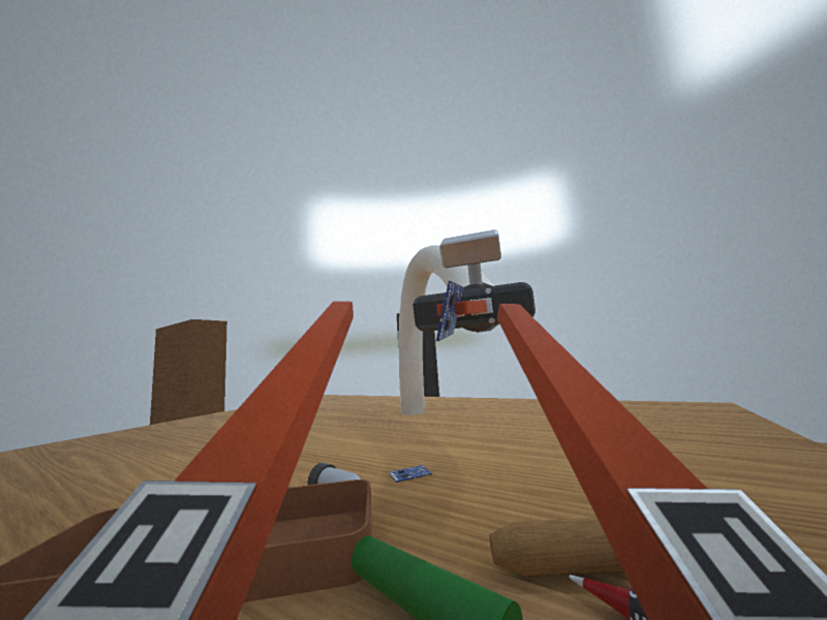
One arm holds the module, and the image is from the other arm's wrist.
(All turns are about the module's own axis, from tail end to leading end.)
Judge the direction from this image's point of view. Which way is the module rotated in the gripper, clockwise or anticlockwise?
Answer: clockwise
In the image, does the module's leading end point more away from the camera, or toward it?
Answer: toward
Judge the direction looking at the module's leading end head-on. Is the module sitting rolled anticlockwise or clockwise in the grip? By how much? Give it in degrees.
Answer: clockwise, 19 deg
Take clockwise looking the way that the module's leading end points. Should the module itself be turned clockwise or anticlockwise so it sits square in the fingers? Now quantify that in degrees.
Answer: clockwise, 19 deg
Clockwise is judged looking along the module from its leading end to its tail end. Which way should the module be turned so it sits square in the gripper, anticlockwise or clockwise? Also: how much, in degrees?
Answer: anticlockwise, 19 deg
